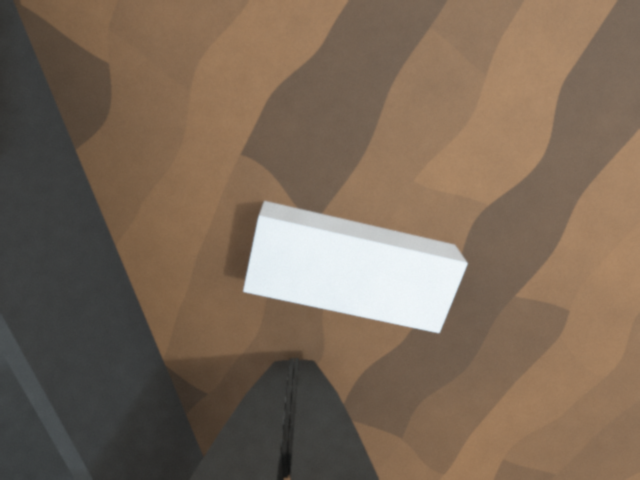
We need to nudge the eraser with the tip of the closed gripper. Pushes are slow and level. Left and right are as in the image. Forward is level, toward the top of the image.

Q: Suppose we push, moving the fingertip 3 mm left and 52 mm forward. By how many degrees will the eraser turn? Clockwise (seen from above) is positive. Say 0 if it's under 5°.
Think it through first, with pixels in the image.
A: The push goes from (295, 368) to (279, 215).
In the image, it goes mostly up.
The center of mass is at (352, 267).
The push's line passes left of the center of mass.
Pushing up, left of the center of mass, turns it clockwise.
Answer: 42
